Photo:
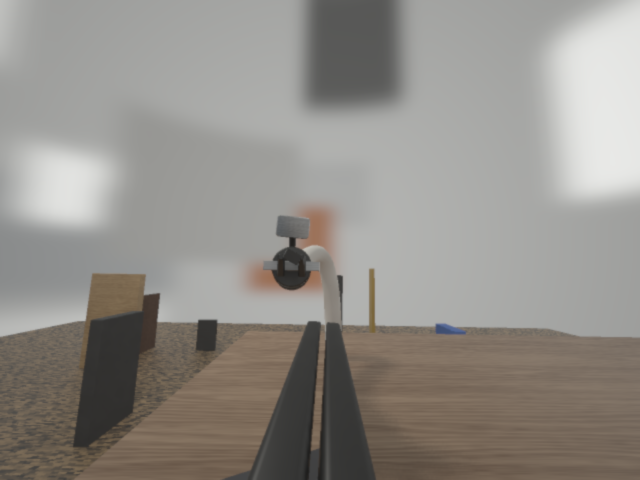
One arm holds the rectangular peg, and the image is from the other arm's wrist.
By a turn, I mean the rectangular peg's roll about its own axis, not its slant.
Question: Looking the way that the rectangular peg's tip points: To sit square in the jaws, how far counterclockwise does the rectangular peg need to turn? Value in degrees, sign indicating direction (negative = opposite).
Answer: -27
